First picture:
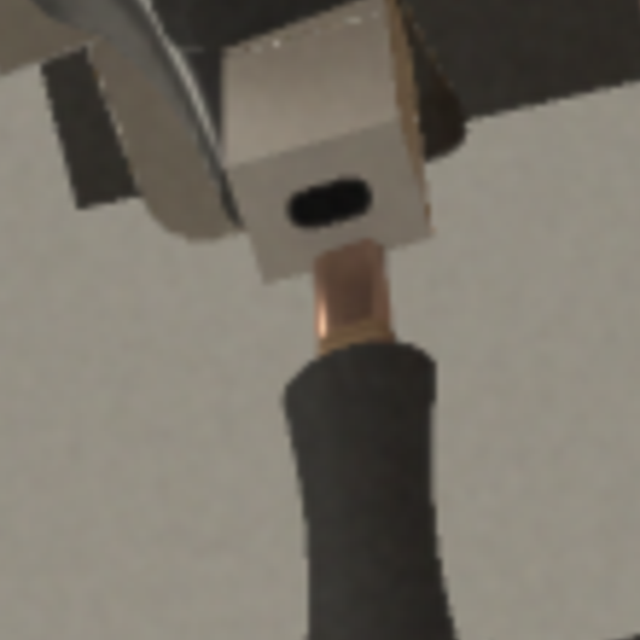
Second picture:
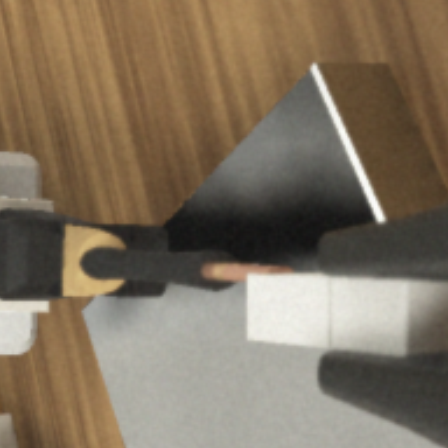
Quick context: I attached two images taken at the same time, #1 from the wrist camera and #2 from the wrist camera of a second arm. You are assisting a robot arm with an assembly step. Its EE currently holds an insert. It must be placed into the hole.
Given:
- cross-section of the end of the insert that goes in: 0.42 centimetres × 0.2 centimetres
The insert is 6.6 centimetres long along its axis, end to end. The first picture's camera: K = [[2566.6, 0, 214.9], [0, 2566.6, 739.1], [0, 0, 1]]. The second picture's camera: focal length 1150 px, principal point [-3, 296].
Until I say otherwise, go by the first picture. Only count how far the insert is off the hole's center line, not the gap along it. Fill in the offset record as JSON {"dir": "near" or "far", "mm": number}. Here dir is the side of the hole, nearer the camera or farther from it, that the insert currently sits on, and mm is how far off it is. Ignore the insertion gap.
{"dir": "far", "mm": 3.4}

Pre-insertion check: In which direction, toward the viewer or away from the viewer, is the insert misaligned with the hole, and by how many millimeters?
Away from the viewer, 3.4 mm

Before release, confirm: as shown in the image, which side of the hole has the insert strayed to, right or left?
Right

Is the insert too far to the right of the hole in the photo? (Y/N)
Y
